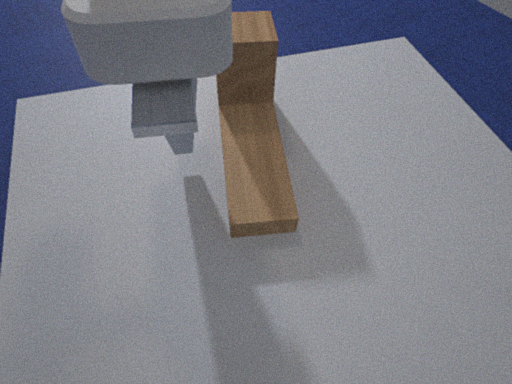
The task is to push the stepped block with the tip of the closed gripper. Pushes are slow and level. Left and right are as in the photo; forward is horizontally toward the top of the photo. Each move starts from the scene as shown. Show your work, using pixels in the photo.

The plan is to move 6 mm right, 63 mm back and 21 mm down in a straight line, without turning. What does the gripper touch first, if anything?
Path of the gripper's tip: [183, 147] to [186, 254]
Height above the table: 10 mm to -11 mm
After 33 mm, a finger hits the table at [177, 198].
Answer: The table

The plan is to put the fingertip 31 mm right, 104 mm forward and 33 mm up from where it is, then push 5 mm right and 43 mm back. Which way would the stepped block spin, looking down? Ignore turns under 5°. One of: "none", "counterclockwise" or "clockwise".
Center of mass: [247, 105]
Path: [236, 10] to [242, 44]
The line of the push goes through the center of mass.
That leaves almost no lever to turn it.
Answer: none

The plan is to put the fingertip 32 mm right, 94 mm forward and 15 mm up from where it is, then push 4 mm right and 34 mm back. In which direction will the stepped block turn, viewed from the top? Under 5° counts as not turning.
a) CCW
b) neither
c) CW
Center of mass: [247, 105]
Path: [238, 41] to [242, 69]
The line of the push goes through the center of mass.
That leaves almost no lever to turn it.
Answer: b
